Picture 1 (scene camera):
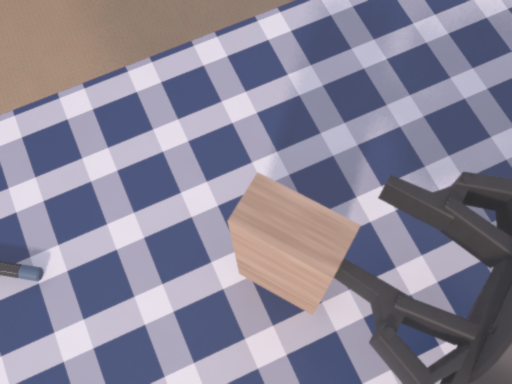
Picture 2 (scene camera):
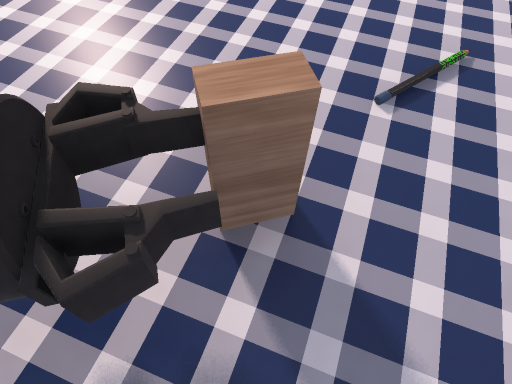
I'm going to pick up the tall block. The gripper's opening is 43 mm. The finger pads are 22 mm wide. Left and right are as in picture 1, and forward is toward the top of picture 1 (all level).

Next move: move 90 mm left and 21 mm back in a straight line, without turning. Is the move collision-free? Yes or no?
No
